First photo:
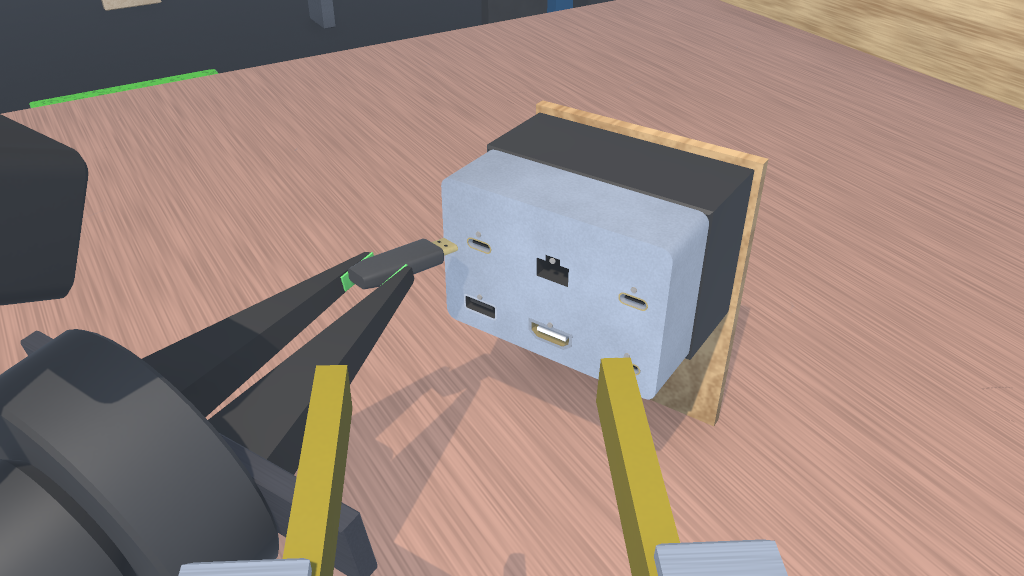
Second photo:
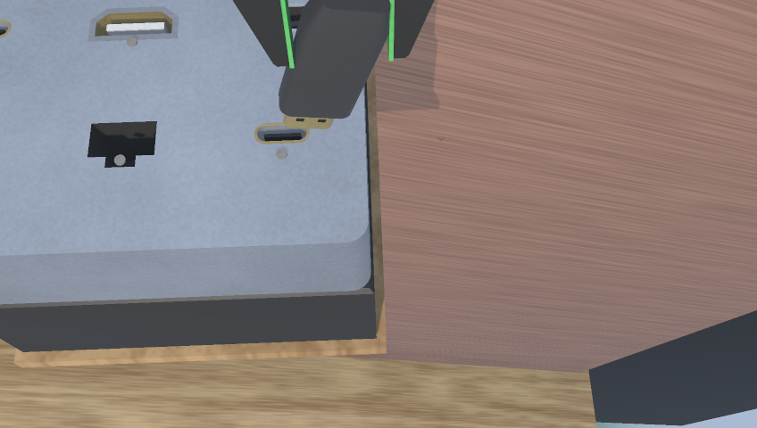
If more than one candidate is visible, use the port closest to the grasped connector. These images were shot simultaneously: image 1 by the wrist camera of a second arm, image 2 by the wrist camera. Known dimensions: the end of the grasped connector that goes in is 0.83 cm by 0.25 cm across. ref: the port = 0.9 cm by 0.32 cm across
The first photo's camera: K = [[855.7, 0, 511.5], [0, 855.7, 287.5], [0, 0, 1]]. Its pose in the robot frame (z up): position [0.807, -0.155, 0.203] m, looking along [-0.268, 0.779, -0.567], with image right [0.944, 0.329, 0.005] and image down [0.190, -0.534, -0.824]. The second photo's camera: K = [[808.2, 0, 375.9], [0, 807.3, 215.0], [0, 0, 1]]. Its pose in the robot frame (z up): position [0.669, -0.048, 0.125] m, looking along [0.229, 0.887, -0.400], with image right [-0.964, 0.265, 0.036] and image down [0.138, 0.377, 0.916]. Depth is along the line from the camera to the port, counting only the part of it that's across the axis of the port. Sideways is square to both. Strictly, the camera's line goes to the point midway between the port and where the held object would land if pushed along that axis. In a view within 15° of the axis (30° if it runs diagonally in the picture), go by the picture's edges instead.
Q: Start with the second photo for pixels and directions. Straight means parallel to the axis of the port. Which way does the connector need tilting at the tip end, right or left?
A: Right

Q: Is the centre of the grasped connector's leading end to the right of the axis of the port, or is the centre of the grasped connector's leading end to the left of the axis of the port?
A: Right

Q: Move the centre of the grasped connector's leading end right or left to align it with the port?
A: Left

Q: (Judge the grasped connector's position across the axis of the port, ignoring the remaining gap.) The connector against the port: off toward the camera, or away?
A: toward the camera

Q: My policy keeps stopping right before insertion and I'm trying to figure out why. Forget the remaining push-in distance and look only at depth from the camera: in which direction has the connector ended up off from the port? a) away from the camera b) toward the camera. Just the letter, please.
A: b

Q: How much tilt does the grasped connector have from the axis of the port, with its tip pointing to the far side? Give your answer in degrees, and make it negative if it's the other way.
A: 6

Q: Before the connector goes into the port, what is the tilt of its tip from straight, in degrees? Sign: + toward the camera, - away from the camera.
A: -6°

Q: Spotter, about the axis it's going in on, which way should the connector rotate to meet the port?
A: Clockwise

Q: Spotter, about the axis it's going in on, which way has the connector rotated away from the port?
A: Counterclockwise
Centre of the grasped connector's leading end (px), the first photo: (450, 244)
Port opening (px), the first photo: (479, 245)
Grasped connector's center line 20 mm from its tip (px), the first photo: (400, 262)
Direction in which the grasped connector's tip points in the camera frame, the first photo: [0.75, -0.32, 0.57]
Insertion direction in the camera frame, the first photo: [0.56, -0.47, 0.69]
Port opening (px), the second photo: (281, 133)
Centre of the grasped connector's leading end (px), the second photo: (307, 122)
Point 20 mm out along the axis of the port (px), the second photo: (266, 70)
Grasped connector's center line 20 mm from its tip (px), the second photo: (330, 61)
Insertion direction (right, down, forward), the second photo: [0.01, 0.40, 0.92]
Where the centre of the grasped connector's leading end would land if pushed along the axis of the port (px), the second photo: (311, 146)
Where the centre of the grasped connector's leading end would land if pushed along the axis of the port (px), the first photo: (466, 233)
